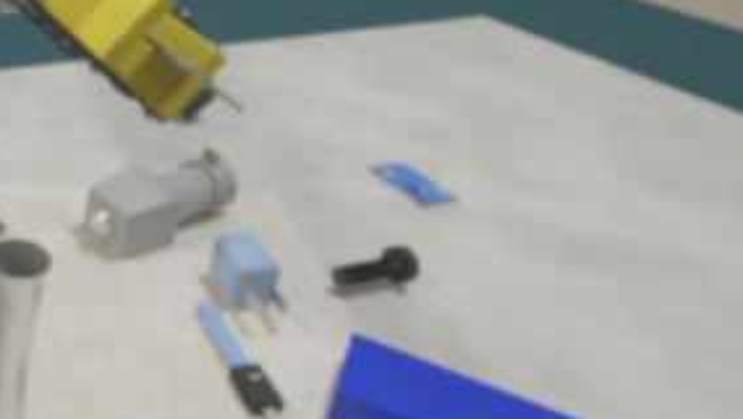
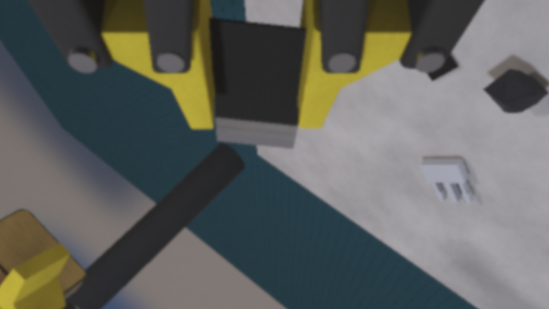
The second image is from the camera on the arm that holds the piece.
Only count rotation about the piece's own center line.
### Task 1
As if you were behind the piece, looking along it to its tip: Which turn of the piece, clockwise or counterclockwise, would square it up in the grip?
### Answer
counterclockwise
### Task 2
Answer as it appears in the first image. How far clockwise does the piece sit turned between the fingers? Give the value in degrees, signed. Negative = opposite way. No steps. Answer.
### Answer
-6
